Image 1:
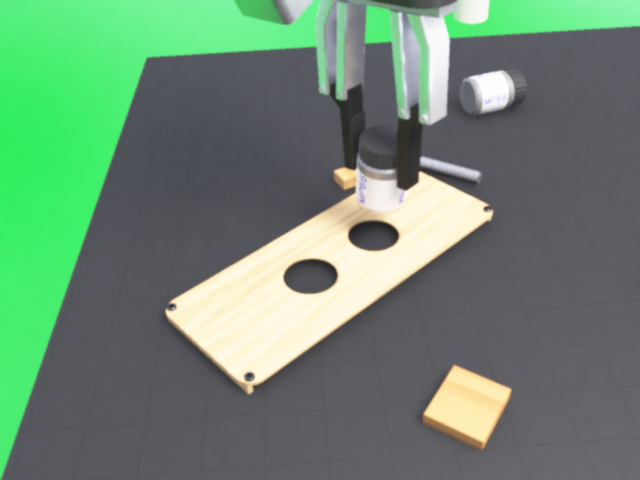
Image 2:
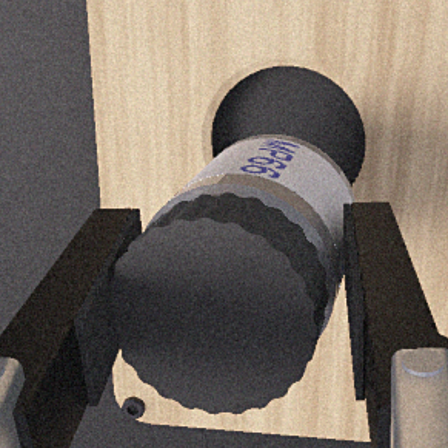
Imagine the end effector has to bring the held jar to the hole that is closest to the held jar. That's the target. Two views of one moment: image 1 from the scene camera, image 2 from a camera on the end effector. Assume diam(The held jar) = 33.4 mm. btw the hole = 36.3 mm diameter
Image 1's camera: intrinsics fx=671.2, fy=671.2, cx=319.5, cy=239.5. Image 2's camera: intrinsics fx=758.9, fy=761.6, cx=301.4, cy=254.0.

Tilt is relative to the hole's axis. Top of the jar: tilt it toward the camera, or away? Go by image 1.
Away

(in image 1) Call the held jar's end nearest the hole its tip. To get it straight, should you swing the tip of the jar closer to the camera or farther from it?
closer

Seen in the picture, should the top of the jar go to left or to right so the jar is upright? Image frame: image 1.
left

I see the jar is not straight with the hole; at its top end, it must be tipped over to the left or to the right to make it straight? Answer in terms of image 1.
It must be tipped to the left.

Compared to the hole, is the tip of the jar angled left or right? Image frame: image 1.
Left.

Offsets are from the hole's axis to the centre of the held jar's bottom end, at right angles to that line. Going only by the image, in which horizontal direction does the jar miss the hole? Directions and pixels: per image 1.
Rightward

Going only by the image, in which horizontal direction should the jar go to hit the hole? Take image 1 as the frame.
Leftward

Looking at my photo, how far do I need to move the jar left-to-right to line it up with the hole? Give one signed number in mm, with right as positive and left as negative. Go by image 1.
-4.3 mm

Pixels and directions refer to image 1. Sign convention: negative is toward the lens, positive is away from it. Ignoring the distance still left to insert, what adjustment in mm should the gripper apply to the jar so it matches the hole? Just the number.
-5.4
